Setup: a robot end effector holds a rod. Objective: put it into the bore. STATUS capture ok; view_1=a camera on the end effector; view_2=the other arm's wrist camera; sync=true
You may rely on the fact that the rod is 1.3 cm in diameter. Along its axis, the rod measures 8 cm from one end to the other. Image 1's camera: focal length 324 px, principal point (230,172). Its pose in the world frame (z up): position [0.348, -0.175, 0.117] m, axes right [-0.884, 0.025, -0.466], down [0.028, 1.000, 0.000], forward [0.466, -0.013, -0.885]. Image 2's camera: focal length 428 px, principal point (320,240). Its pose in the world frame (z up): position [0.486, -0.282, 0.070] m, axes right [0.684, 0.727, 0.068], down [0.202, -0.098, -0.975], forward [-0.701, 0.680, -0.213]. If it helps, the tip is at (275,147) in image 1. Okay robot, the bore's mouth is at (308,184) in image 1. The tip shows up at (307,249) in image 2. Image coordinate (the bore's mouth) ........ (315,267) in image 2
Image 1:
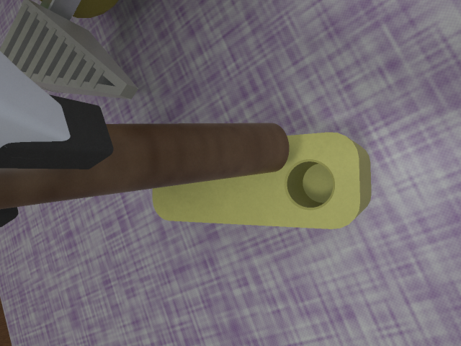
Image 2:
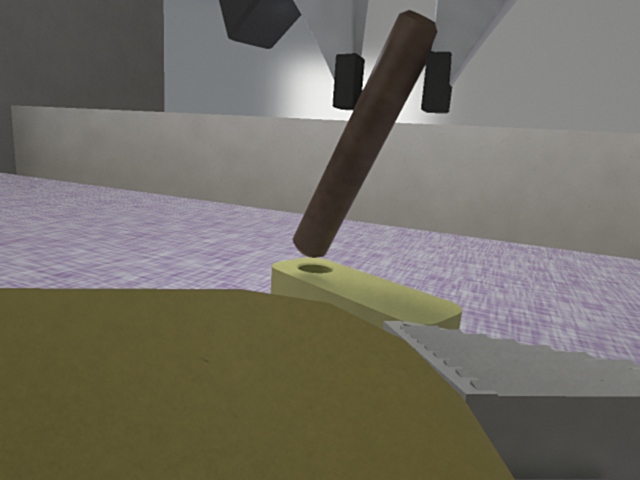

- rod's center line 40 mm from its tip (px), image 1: (130,157)
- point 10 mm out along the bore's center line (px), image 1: (298,185)
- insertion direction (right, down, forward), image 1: [0.47, 0.00, 0.88]
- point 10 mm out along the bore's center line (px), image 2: (317,242)
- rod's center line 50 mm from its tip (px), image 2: (373,118)
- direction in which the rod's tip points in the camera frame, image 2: [-0.41, 0.81, 0.43]
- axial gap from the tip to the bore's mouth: 9.7 mm
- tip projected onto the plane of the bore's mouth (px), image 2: (305,276)
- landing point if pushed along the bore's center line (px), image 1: (286,149)

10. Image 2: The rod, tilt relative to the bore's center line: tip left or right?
left

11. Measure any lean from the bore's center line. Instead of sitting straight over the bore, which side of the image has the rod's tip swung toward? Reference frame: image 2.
Left

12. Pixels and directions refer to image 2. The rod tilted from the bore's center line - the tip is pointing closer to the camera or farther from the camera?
farther

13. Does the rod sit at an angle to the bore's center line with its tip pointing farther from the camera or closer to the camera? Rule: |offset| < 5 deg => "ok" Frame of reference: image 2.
farther

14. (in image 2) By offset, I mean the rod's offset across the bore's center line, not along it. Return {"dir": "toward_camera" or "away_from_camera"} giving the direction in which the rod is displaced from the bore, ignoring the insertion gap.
{"dir": "toward_camera"}

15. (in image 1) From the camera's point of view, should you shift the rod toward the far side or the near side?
The near side
